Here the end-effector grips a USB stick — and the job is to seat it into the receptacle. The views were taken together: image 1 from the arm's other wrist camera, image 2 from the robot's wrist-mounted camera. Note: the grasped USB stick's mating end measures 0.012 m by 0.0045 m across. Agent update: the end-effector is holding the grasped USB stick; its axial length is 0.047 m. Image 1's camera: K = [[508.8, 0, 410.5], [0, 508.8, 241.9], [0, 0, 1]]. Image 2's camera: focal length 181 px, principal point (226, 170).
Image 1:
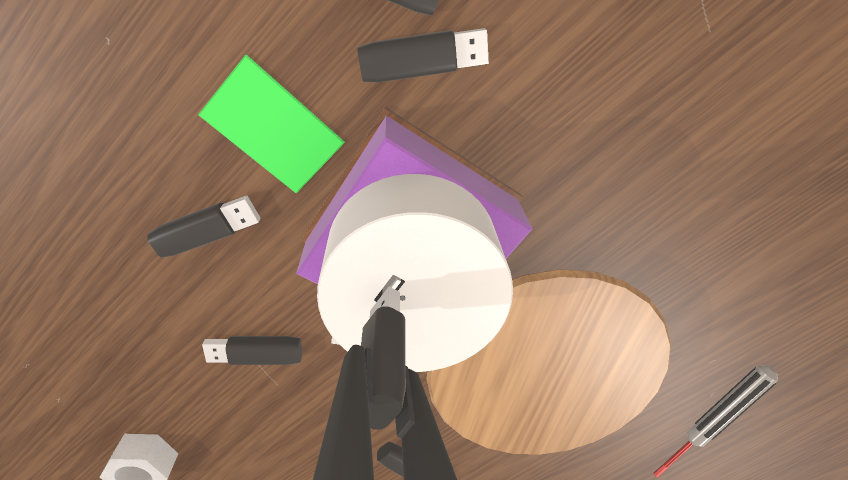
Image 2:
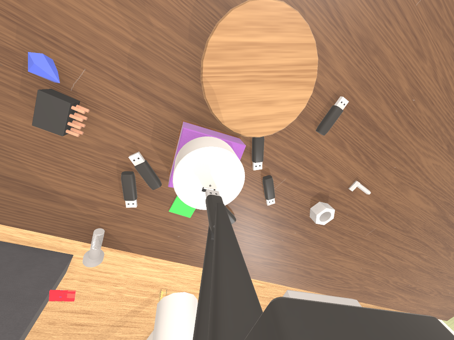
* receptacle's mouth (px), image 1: (389, 290)
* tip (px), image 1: (385, 301)
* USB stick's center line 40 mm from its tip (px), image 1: (380, 390)
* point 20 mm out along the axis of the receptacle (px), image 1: (388, 329)
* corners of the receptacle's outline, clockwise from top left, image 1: (393, 274), (405, 281), (385, 306), (373, 300)
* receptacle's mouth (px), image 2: (208, 190)
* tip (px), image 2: (212, 191)
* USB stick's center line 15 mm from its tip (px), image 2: (214, 201)
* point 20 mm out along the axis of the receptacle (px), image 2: (211, 203)
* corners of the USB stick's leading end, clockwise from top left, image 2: (206, 188), (218, 191), (217, 195), (205, 192)
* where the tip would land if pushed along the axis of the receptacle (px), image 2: (211, 190)
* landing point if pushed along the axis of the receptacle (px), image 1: (385, 297)
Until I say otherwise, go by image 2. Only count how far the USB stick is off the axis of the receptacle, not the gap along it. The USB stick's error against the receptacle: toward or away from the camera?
Away
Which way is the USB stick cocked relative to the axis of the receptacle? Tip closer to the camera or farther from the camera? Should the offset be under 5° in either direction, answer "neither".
neither
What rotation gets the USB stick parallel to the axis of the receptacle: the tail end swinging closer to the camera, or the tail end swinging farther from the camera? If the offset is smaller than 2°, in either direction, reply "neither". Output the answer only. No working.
neither
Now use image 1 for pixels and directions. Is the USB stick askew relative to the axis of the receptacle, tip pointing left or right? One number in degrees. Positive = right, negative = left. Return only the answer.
1
